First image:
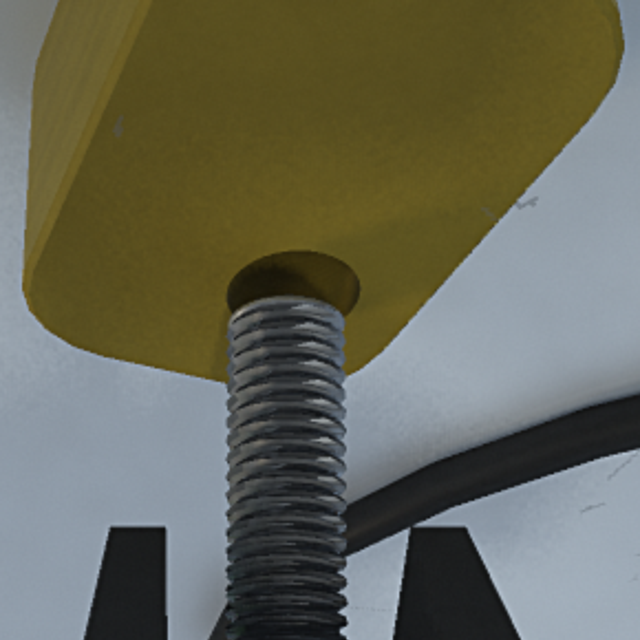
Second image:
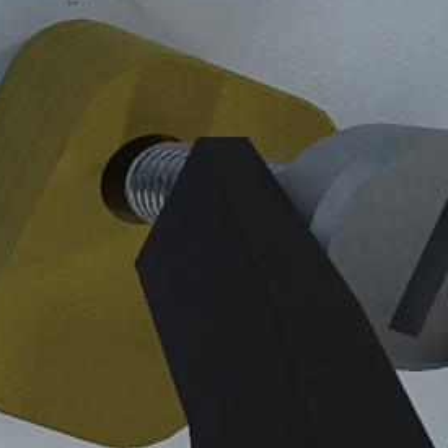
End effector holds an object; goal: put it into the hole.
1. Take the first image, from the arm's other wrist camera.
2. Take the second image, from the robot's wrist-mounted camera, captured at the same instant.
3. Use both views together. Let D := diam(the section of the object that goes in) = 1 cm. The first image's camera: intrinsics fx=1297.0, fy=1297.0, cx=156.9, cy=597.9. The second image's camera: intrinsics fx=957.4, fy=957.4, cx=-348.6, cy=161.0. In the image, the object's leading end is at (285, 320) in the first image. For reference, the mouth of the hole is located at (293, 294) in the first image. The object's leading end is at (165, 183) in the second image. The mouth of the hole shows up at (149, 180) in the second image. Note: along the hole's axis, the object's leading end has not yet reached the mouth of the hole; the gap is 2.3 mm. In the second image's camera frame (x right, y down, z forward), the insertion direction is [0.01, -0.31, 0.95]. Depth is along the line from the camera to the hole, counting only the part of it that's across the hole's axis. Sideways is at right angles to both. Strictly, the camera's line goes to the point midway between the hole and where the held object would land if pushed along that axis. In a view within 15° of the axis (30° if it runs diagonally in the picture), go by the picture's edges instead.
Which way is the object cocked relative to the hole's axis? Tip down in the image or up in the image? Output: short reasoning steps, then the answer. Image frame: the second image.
Tip at (165, 183)
30 mm back along its center line: (359, 234)
If it were straight, that would be at (341, 300)
The difference has a component of 65.5 px up in the image
At about 12.52 px/mm, that's 65.5 / 12.52 = 5.2 mm
Its tail end leans asin(5.2 / 30) = 10° that way, so its tip points down in the image
Answer: Down
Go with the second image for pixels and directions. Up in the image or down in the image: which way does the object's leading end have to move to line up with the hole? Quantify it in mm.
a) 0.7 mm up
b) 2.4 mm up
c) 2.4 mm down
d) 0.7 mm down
d
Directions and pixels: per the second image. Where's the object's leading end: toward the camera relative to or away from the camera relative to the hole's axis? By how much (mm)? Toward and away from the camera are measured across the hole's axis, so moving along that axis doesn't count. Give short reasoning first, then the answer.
The second image: tip at (165, 183), hole at (149, 180)
The first image: tip at (285, 320), hole at (293, 294)
Let g be the gap along the axis, d the offset away from the second image's camera, and s the offset downward in the second image
s ≈ -0.7 mm
In the second image it looks 1.5 mm out along the axis: 0.54 g + 0.84 d = 1.5
In the first image it looks 2.0 mm out along the axis: 0.79 g - 0.4 d - 0.47 s = 2.0
Solving: g = 2.3 mm, d = 0.3 mm
Answer: Away, 0.3 mm
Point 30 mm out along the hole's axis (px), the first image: (310, 617)
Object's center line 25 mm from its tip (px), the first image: (286, 608)
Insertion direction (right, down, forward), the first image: [0.00, -0.91, 0.42]
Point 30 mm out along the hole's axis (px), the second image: (315, 292)
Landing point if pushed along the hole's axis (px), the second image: (155, 176)
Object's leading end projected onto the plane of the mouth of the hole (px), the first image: (284, 297)
